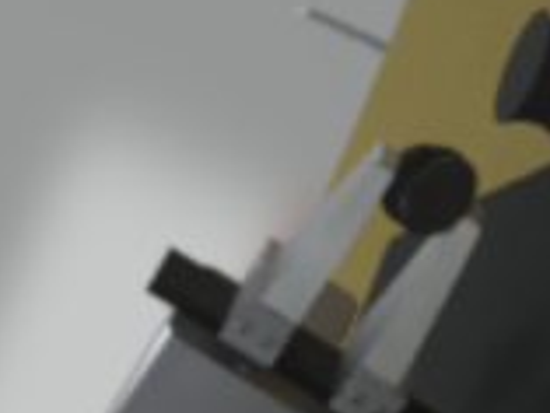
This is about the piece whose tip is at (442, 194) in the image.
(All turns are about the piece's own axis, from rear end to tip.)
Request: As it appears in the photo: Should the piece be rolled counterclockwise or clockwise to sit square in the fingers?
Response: Counterclockwise
